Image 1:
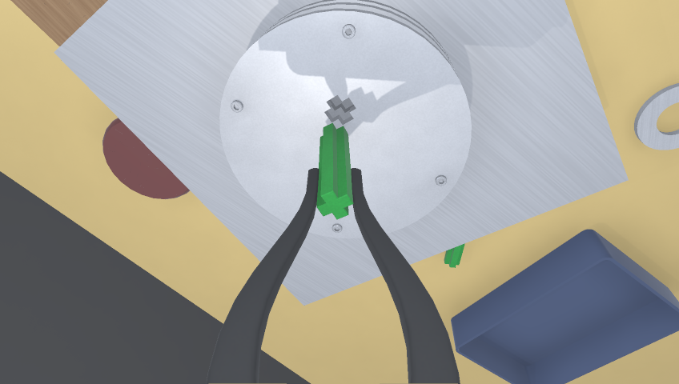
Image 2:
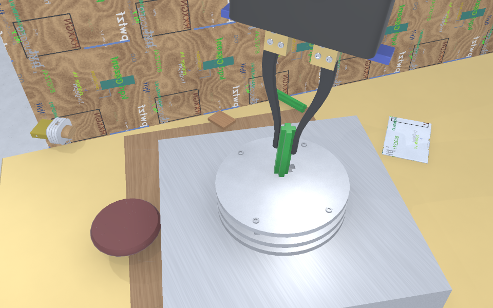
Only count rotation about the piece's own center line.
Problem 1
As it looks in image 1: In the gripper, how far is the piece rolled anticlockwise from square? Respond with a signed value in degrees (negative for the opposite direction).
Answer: 28
